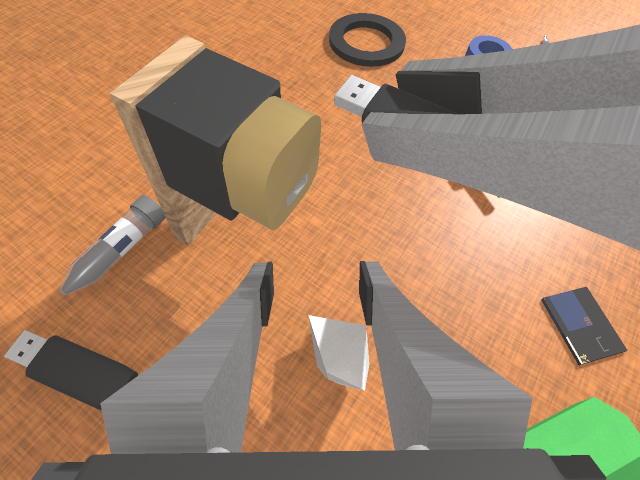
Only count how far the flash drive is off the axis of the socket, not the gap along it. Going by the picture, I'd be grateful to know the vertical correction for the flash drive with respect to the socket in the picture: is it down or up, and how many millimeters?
Down, 38.3 mm
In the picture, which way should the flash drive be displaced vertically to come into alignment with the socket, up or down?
Down
